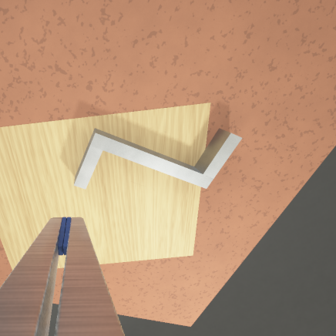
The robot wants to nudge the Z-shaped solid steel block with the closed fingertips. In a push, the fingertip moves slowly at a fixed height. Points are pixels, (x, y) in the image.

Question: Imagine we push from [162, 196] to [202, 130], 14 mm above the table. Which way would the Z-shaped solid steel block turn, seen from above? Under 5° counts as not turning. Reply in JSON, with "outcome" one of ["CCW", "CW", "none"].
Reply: {"outcome": "CCW"}
